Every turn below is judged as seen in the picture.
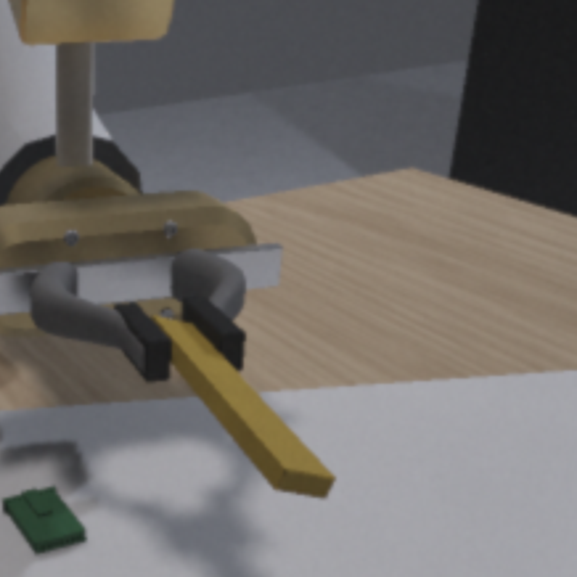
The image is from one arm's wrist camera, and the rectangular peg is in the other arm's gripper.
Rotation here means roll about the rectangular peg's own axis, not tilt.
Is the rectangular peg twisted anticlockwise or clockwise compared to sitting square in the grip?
Clockwise
